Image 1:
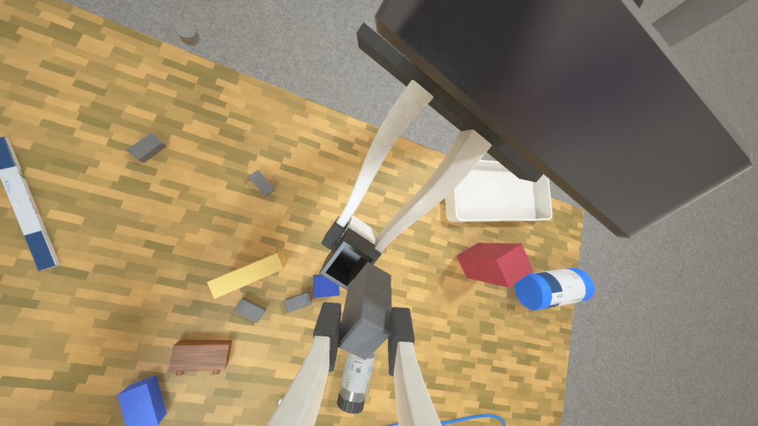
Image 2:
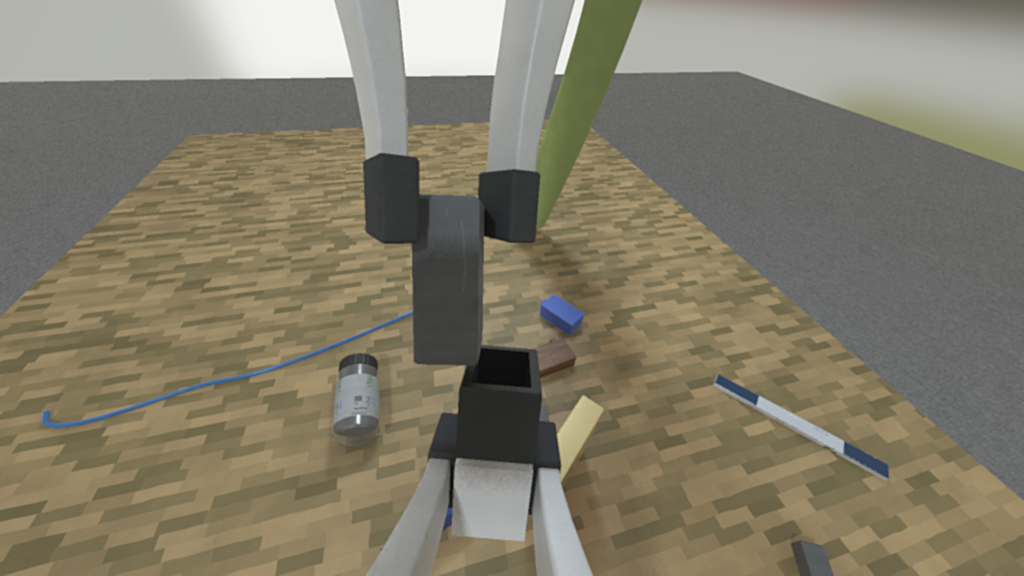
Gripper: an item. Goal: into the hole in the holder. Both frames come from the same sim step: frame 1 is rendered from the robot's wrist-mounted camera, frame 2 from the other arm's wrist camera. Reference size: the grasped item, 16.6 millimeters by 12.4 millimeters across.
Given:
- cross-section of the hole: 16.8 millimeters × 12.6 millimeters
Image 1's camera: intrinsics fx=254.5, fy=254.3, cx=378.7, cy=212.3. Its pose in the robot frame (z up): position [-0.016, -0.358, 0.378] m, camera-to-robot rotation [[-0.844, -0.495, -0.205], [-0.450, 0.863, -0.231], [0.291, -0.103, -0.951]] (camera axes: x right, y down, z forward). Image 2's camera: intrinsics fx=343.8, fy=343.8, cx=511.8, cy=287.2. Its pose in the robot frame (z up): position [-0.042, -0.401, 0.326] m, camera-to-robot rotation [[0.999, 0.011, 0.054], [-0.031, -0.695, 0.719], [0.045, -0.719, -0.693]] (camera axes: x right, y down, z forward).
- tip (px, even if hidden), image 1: (369, 279)
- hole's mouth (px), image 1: (346, 266)
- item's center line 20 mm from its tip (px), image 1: (366, 313)
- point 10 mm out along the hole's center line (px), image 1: (343, 278)
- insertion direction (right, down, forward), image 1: [0.01, -0.28, 0.96]
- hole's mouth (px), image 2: (503, 365)
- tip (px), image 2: (452, 352)
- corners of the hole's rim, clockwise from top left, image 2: (479, 347), (529, 351), (531, 388), (471, 382)
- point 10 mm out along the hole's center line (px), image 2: (506, 325)
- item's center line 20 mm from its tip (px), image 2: (452, 261)
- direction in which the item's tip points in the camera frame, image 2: [-0.03, 0.99, 0.16]
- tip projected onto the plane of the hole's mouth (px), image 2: (451, 367)
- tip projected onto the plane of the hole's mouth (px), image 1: (369, 275)
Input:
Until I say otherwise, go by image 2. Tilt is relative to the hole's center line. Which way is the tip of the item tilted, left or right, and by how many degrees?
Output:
Right, 3 degrees
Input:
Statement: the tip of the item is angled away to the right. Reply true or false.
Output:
true
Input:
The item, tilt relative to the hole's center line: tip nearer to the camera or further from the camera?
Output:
nearer
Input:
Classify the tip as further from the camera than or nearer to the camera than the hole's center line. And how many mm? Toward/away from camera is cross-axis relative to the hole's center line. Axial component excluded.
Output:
2.1 mm nearer
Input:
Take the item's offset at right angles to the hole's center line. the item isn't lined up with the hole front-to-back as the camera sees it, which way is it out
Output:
forward, toward the camera
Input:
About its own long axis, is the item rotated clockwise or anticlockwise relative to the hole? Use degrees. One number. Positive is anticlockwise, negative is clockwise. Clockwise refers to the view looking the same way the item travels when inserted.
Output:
2
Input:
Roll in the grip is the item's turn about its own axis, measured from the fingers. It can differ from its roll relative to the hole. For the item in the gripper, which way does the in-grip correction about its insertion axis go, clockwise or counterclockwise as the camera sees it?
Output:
counterclockwise
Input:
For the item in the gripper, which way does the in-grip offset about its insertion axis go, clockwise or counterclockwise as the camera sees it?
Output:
clockwise
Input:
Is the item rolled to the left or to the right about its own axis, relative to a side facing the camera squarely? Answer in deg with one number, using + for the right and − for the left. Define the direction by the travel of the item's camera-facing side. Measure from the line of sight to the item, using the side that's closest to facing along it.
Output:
-8
